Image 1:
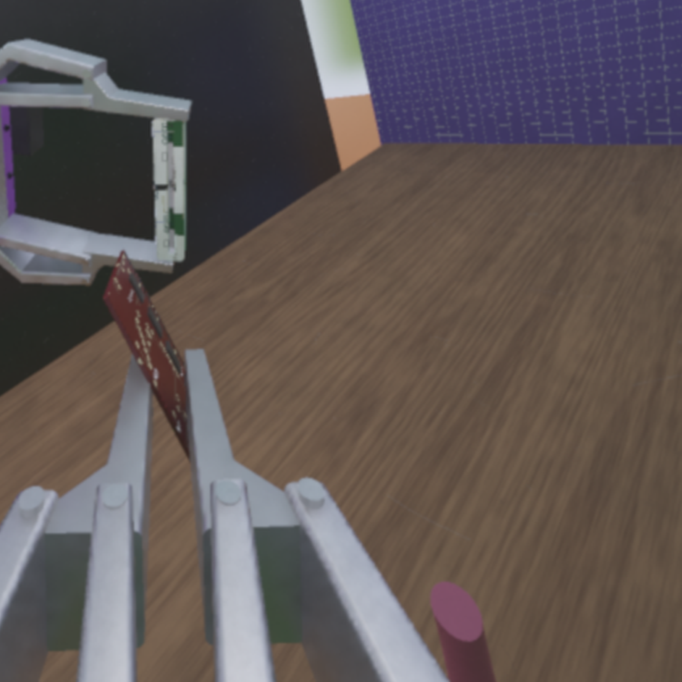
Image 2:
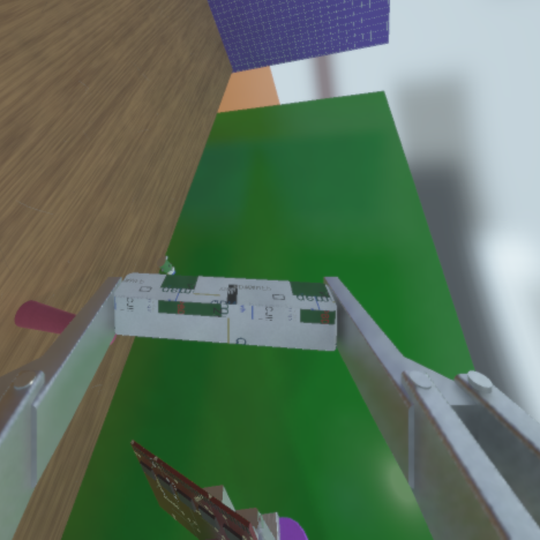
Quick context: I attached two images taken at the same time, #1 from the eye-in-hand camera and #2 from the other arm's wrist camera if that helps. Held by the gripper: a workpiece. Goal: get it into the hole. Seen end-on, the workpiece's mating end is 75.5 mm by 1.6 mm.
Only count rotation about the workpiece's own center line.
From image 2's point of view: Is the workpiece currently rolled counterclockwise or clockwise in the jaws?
clockwise
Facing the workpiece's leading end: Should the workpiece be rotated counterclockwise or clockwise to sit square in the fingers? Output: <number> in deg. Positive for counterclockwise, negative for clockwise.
26.5
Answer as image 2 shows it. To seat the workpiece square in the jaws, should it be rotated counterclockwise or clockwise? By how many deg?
26.5° counterclockwise
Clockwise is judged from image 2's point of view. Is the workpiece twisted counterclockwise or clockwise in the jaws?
clockwise
